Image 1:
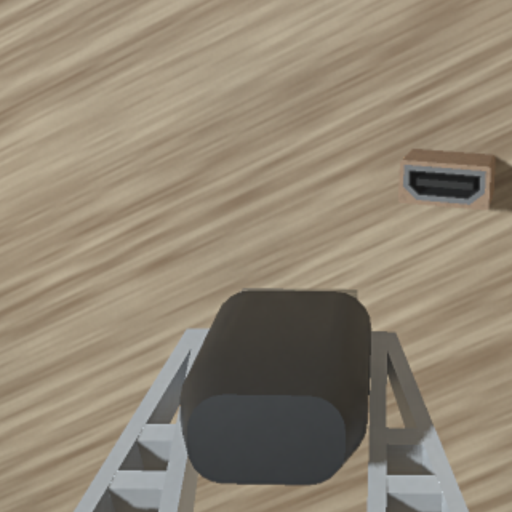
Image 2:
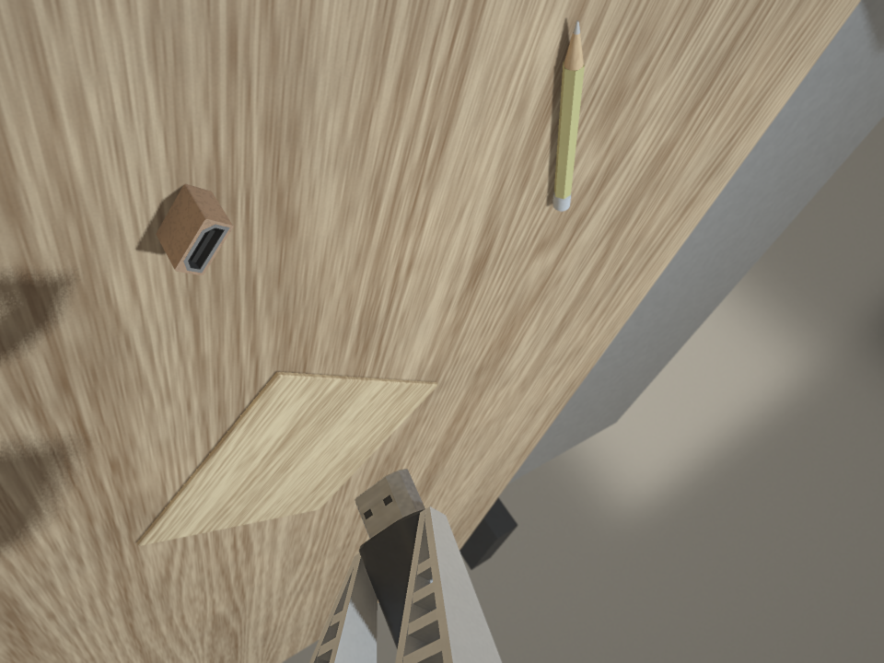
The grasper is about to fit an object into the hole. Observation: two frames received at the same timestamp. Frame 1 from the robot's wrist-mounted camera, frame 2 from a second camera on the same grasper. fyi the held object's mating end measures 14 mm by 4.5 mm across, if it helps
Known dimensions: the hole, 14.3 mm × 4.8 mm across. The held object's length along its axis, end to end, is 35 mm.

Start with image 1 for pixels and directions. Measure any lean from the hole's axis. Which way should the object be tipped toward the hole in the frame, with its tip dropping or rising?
dropping
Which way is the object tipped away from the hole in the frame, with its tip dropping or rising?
rising
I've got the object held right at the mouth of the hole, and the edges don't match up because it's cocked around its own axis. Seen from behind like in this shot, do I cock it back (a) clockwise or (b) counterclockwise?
a
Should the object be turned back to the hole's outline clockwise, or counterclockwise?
clockwise
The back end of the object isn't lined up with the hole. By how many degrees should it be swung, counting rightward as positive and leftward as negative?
-10°
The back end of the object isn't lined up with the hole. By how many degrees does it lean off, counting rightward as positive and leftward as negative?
+10°
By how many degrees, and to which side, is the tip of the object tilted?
10° to the left
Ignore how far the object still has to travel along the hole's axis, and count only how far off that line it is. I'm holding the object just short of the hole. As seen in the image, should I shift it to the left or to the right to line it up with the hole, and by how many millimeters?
To the right, 8.0 mm
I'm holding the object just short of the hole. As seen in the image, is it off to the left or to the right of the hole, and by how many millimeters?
To the left, 8.0 mm
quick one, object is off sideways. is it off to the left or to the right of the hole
to the left
